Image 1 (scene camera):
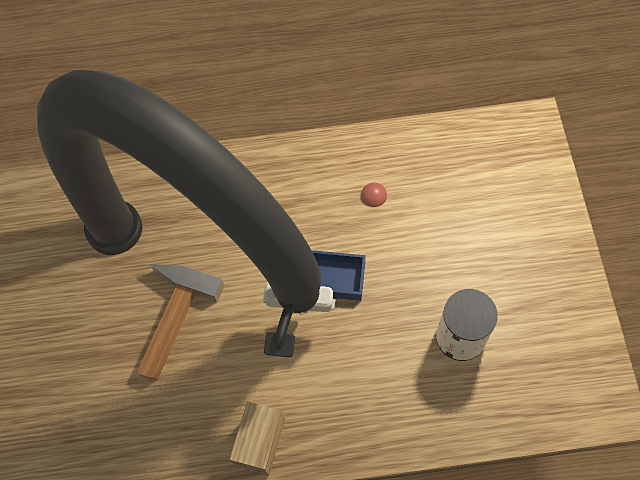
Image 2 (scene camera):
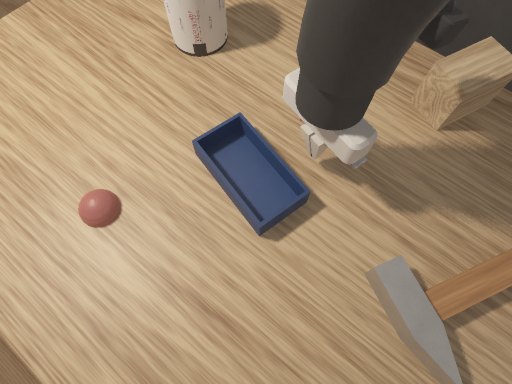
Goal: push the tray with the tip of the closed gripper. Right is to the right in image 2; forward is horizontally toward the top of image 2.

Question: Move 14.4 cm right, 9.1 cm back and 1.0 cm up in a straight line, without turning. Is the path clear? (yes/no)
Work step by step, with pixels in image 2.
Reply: Path of the gripper's tip: (313, 155) to (471, 232)
Height above the table: 1.9 cm to 2.9 cm
Nothing is in the way.
Answer: yes
